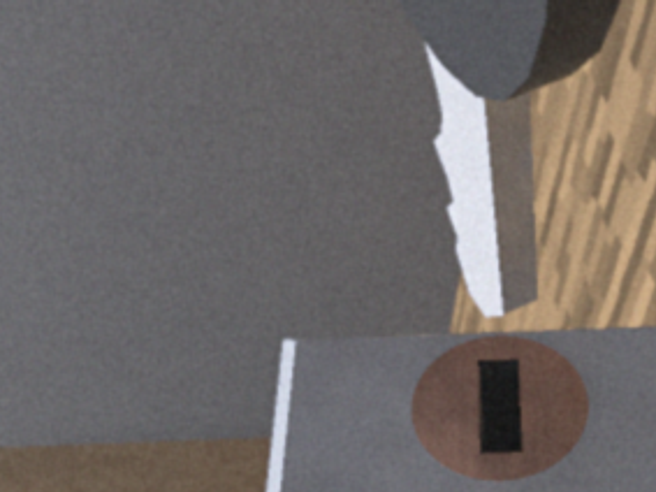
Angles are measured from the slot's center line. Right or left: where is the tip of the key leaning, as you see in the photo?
right
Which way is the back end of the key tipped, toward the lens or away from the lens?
Away from the lens
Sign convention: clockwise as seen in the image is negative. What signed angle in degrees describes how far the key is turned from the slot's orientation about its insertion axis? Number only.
26
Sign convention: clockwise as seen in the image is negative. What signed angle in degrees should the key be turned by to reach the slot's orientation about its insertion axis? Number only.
-26
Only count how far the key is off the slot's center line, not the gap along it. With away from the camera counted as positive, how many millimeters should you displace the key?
-2.0 mm
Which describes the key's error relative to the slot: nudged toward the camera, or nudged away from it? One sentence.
It's nudged away from the camera.
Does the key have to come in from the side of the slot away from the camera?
Yes
